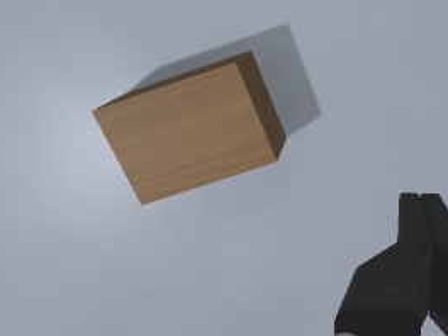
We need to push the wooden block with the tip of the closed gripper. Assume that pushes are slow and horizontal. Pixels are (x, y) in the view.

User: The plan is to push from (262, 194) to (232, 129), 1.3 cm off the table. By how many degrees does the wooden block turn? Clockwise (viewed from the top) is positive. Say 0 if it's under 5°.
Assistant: -29
